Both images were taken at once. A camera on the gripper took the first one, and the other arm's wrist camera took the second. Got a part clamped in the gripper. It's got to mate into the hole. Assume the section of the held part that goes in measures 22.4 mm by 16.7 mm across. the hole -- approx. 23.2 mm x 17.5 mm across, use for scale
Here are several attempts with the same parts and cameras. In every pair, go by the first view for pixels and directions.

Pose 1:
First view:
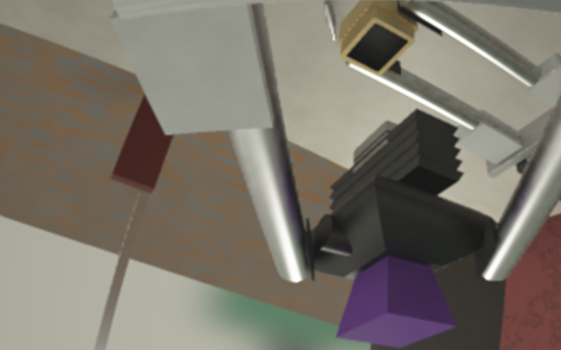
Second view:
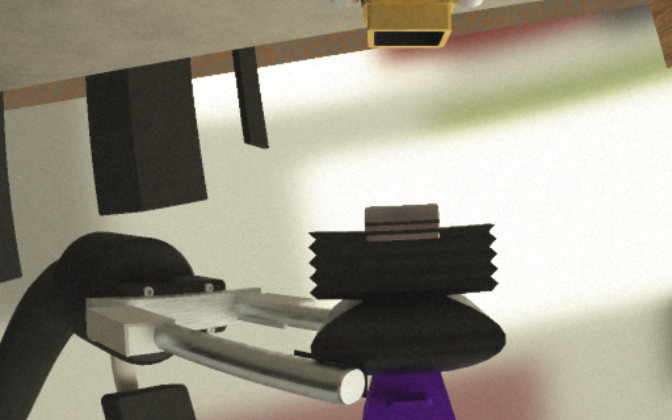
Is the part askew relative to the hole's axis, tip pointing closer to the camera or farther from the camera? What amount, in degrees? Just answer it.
Closer, 4°

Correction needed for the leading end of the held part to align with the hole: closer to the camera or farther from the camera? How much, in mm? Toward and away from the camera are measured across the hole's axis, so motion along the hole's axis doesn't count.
Farther, 0.3 mm

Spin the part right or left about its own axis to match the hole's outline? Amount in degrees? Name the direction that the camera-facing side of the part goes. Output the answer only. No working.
Right, 1°
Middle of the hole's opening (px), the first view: (376, 48)

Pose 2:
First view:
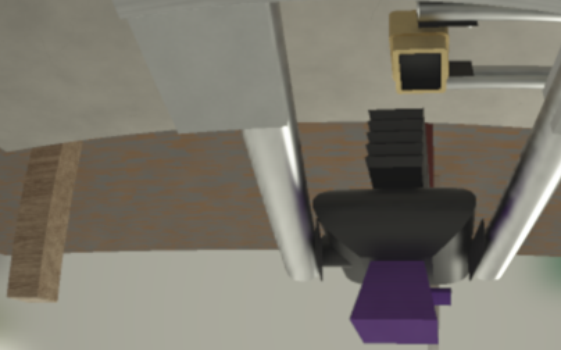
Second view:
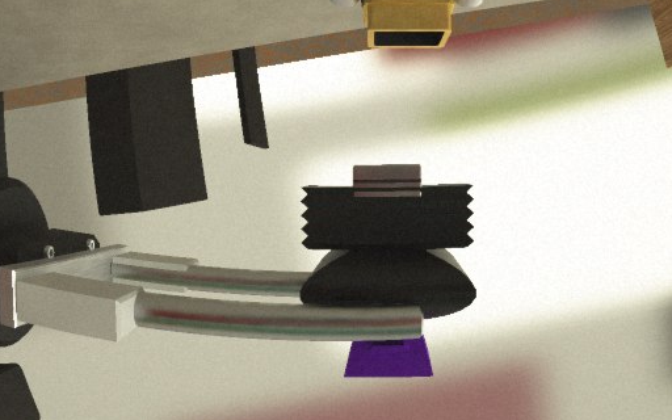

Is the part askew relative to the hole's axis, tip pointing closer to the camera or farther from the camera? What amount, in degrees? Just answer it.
Closer, 1°

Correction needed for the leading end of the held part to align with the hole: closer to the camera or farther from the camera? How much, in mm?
Farther, 7.1 mm

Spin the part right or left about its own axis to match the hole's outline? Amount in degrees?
Right, 2°
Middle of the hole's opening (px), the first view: (420, 72)

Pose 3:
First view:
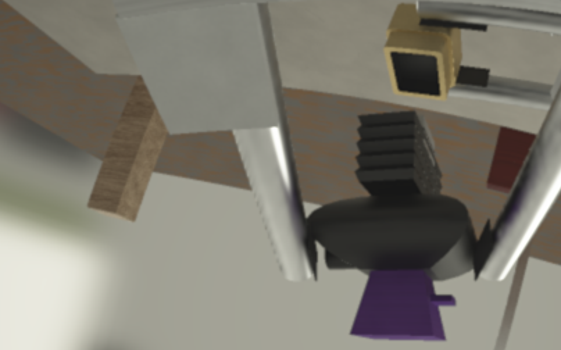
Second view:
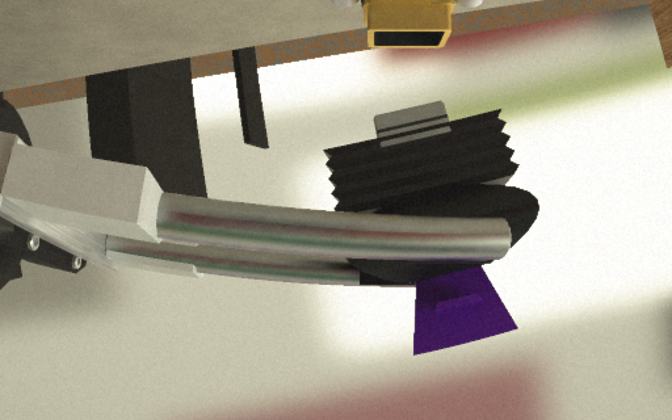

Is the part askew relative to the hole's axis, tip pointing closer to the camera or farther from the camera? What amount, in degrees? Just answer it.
Closer, 8°

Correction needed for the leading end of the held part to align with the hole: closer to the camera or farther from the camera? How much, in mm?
Farther, 1.4 mm

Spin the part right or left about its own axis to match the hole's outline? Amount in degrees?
Right, 3°
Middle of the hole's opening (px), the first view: (416, 74)

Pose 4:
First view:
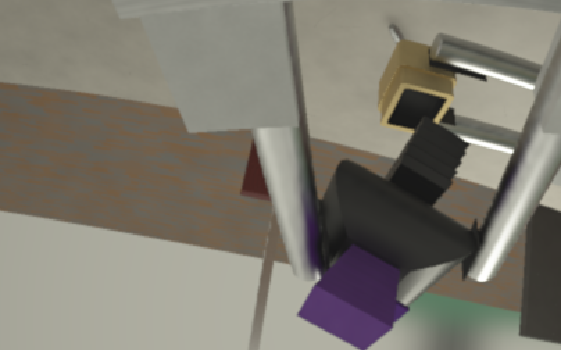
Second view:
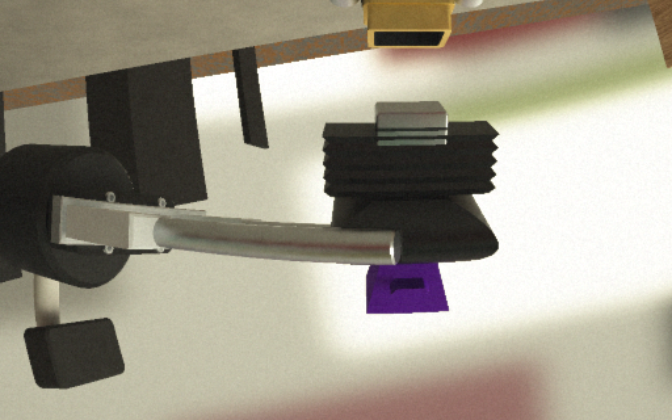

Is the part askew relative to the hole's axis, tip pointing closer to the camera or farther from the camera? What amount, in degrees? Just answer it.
Farther, 8°

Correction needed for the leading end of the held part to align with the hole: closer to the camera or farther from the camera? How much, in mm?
Closer, 1.1 mm

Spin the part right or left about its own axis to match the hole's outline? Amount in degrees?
Left, 1°
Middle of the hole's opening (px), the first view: (416, 111)
